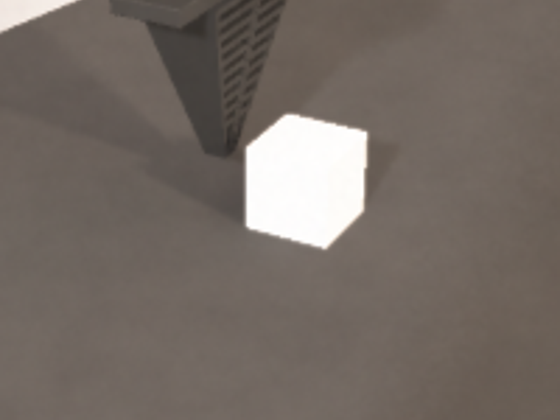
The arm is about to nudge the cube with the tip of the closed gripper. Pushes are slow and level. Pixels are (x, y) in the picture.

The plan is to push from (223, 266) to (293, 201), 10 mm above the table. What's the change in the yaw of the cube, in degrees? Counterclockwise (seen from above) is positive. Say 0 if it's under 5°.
0
